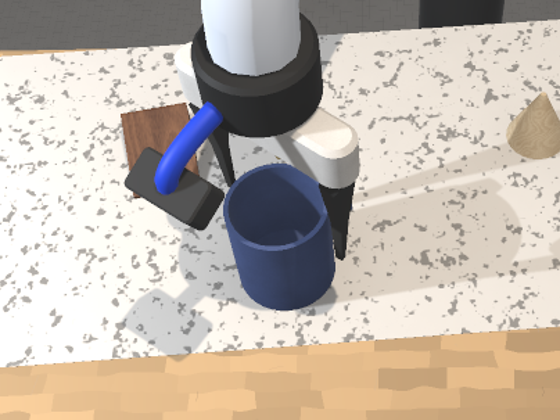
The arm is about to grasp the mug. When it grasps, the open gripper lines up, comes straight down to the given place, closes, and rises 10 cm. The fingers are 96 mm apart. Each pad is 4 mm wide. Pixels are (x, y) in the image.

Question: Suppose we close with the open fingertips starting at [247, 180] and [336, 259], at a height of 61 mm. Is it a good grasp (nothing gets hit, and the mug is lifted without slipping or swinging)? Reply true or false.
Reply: true
